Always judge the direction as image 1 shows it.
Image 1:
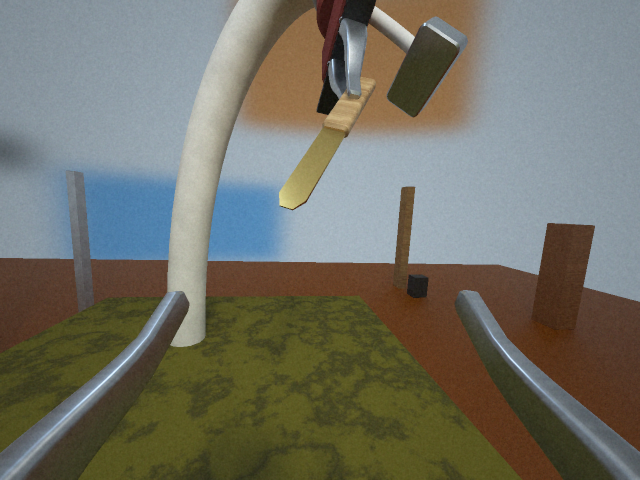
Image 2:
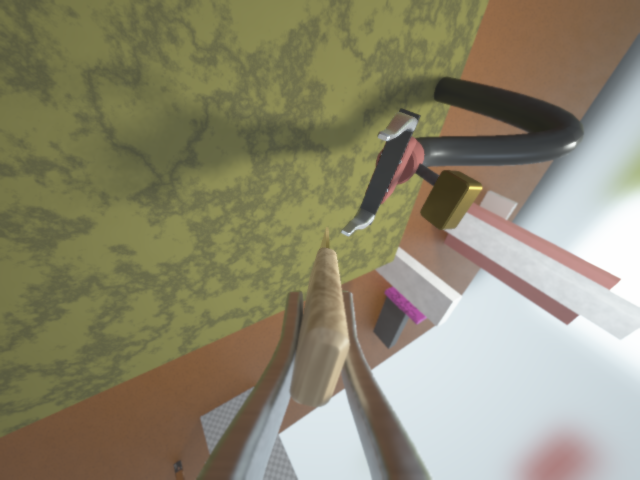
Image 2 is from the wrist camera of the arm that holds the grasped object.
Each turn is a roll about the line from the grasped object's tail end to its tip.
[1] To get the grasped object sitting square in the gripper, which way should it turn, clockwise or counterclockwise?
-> clockwise

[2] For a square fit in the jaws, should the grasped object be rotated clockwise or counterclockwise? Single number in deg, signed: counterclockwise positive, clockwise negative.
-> -17
